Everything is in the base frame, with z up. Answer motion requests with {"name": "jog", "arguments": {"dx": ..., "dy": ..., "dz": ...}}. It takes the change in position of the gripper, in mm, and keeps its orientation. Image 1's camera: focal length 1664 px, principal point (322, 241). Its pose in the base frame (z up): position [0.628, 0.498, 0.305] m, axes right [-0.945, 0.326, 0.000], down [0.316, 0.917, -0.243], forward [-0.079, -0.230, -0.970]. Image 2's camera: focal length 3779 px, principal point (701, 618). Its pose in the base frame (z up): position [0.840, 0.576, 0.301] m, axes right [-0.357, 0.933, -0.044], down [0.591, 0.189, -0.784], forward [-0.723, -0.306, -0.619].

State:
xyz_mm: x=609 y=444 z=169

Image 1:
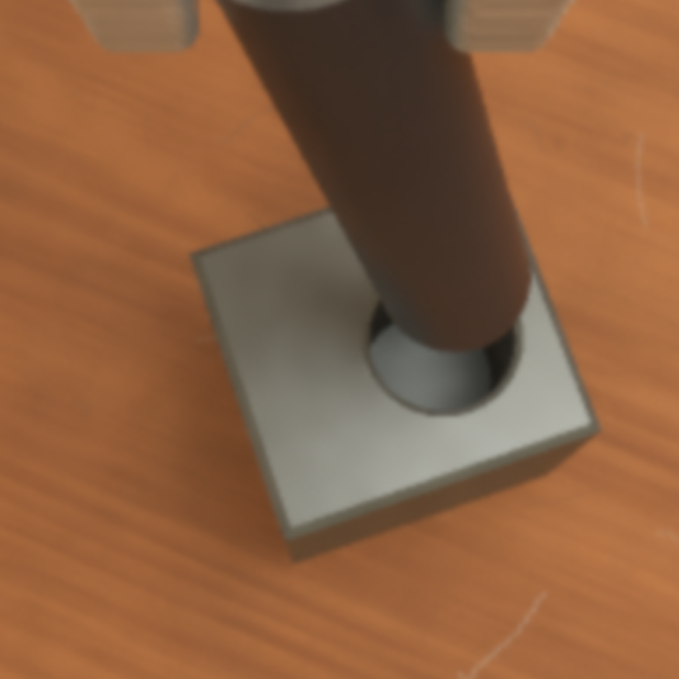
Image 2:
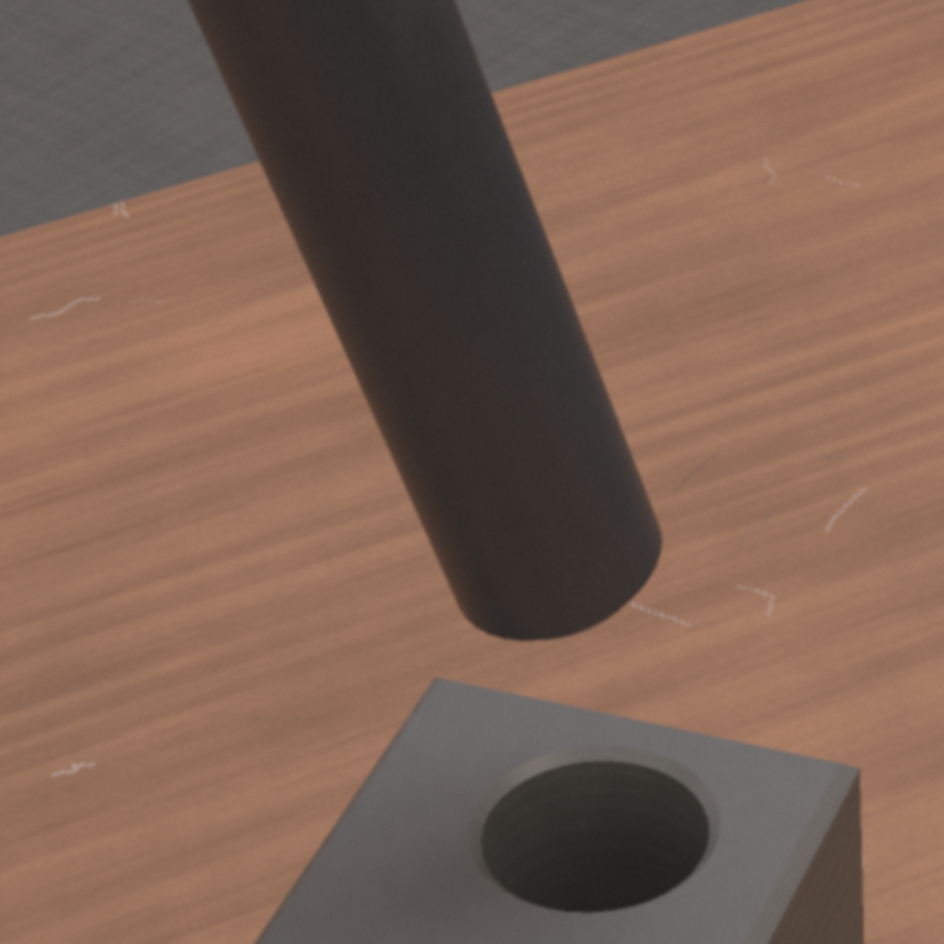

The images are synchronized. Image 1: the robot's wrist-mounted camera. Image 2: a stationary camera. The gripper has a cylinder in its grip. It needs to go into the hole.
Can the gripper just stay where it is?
{"name": "jog", "arguments": {"dx": 0, "dy": 0, "dz": 0}}

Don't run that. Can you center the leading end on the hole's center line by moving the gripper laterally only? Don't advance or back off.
{"name": "jog", "arguments": {"dx": 0, "dy": 1, "dz": 0}}
